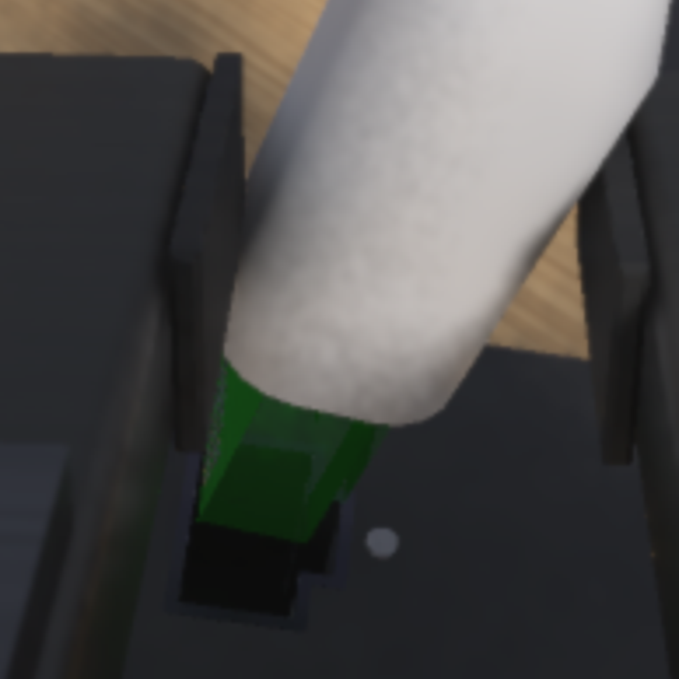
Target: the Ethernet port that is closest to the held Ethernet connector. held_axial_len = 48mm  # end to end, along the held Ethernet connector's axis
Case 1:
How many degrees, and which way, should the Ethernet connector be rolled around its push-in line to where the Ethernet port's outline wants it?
2° clockwise.

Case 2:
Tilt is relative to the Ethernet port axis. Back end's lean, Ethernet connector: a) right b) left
a

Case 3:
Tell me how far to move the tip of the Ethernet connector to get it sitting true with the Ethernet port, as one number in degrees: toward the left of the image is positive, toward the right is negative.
-11°
